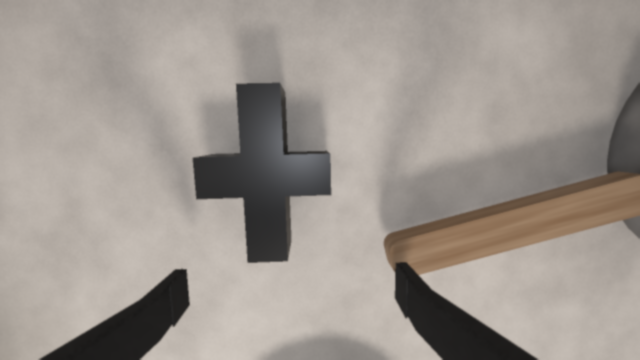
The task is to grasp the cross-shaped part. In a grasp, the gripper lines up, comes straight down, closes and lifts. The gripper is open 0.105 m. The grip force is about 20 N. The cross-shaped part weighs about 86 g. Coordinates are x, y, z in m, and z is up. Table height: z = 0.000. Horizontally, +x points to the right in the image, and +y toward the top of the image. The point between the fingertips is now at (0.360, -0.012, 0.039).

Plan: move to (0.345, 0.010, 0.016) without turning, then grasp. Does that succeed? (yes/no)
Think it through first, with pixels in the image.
Open fingertips: (174, 230) and (358, 225)
Their height above the table: 0.016 m
Way in: clear.
The fingers overlap it by 0.016 m from their tips.
Width at the pads: 0.021 m
Once gripped, the pads press on it head-on.
Weight: about 86 g
Center of mass: (267, 172), 0.032 m horizontally from the middle of where it's gripped
The pads can hold that.
Answer: yes
